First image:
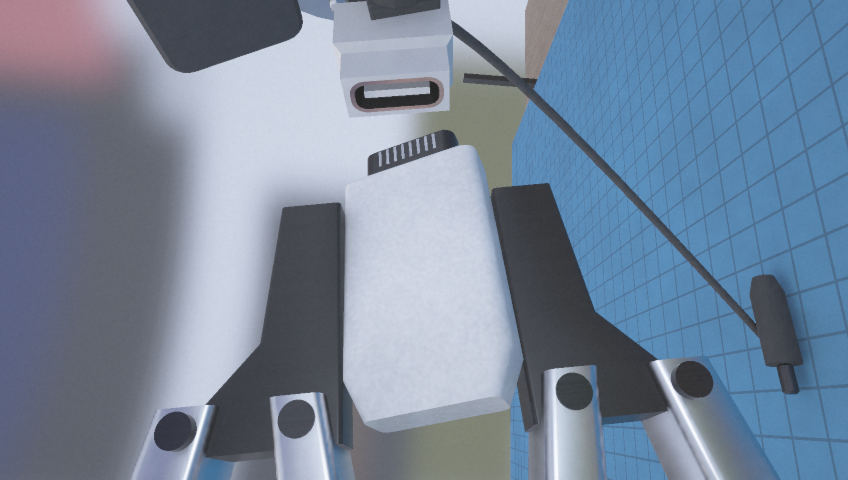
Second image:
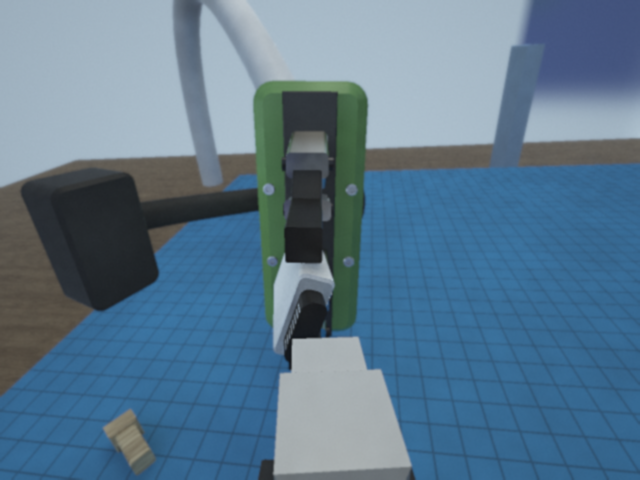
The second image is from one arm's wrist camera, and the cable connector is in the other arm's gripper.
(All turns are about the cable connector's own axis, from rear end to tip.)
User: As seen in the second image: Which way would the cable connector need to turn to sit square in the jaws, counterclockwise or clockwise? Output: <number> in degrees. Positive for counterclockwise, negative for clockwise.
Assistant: +19
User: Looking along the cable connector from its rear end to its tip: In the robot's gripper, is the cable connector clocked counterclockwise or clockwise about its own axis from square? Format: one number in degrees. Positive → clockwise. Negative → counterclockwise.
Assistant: -19
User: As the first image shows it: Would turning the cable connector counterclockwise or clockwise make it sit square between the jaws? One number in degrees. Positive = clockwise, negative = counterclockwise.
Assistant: +19
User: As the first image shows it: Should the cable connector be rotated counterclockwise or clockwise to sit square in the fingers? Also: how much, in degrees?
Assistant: 19 degrees clockwise
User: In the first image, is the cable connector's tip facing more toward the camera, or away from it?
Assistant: away
